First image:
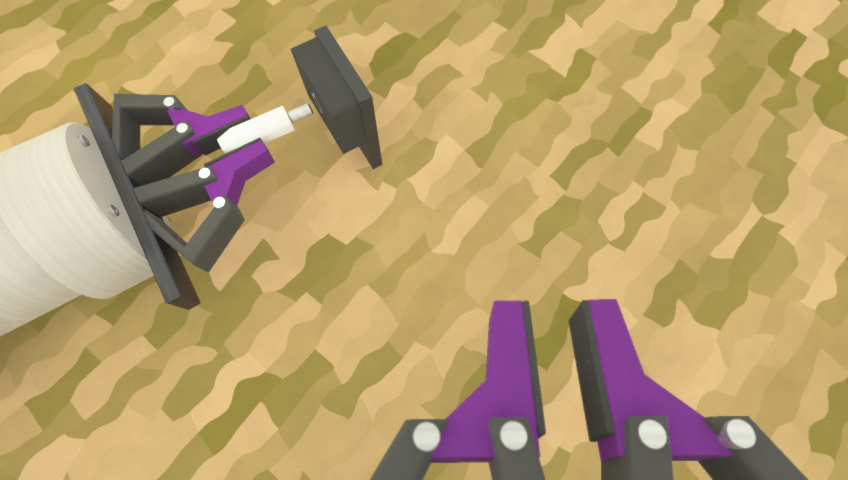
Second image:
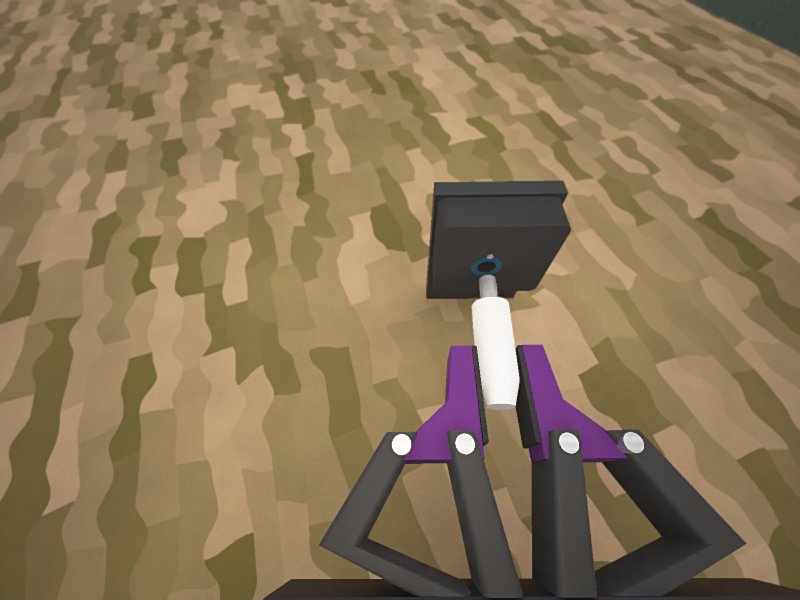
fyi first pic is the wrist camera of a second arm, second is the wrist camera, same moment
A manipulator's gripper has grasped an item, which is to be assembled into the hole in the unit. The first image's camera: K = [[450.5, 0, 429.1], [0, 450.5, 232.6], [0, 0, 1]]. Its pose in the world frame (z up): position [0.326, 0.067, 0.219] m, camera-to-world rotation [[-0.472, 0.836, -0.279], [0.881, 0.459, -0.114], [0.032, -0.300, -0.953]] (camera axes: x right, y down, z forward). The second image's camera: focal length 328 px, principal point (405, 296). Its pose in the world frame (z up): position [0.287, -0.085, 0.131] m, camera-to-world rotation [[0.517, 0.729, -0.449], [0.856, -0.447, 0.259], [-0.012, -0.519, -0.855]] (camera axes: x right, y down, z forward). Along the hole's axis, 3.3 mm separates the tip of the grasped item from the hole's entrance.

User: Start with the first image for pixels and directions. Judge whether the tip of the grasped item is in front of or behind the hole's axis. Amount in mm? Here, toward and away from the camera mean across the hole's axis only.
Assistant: 1.3 mm behind
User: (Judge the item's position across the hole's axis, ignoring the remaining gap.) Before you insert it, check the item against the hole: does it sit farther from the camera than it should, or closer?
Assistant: Farther
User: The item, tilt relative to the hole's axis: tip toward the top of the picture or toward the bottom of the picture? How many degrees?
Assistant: 2.1° down
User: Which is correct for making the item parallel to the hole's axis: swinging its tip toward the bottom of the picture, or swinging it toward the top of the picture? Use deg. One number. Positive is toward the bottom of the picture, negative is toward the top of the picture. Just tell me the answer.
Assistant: -2.1
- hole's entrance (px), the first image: (317, 103)
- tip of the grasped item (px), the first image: (311, 108)
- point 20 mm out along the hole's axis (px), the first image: (276, 122)
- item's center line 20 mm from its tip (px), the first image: (269, 126)
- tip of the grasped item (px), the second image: (487, 277)
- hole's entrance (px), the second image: (486, 266)
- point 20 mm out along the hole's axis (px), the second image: (495, 319)
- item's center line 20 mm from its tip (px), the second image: (492, 331)
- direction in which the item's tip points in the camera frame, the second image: [0.04, -0.86, 0.52]
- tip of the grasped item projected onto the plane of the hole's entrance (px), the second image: (485, 269)
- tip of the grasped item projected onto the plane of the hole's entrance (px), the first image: (317, 105)
